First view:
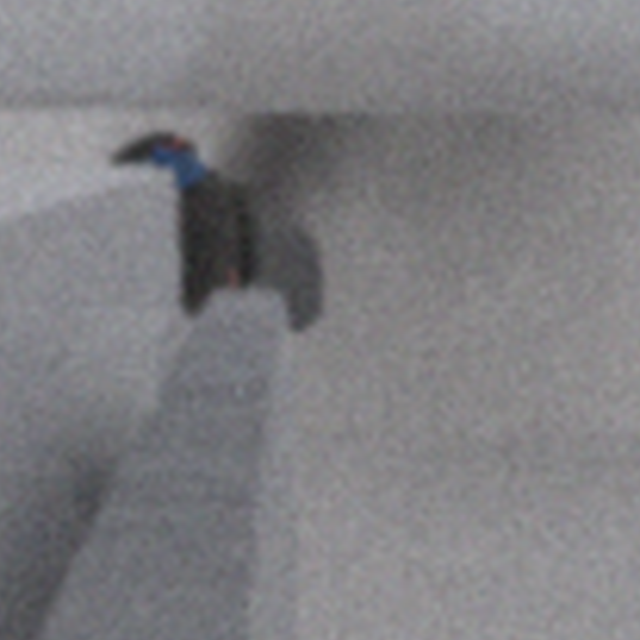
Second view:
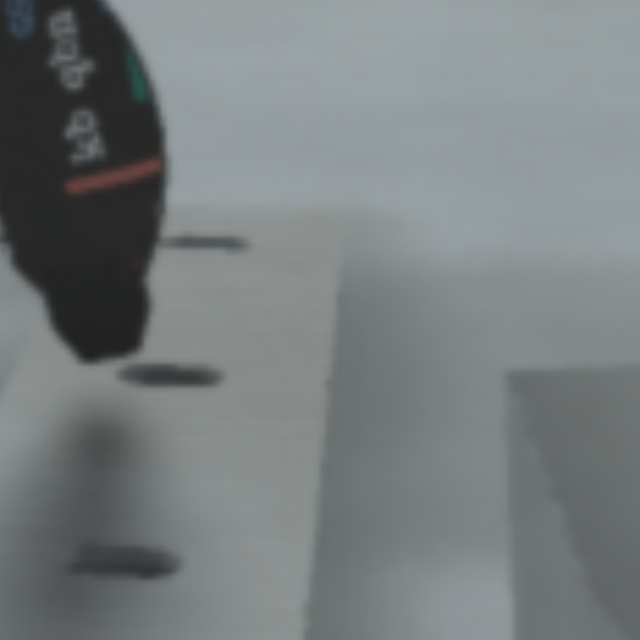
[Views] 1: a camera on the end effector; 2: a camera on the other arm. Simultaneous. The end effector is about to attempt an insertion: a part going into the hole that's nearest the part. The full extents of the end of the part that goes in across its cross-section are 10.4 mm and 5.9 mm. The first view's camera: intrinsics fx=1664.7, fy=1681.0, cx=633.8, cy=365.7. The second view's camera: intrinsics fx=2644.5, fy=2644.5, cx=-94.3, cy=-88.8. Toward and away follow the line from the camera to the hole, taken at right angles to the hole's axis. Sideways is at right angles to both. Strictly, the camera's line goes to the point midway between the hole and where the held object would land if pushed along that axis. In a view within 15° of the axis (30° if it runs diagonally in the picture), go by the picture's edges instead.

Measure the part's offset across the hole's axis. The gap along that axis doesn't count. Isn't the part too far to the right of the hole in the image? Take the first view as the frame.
No
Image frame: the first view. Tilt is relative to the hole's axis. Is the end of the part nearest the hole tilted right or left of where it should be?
right
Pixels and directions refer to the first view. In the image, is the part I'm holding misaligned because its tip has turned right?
Yes
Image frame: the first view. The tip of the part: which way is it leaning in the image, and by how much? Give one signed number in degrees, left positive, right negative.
-7°
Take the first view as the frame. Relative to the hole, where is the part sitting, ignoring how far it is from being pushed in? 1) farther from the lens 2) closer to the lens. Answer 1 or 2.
2
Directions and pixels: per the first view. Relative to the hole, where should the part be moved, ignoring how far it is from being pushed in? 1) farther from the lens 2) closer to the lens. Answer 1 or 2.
1
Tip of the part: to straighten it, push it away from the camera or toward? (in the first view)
Toward
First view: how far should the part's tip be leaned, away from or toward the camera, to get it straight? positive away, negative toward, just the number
-11°
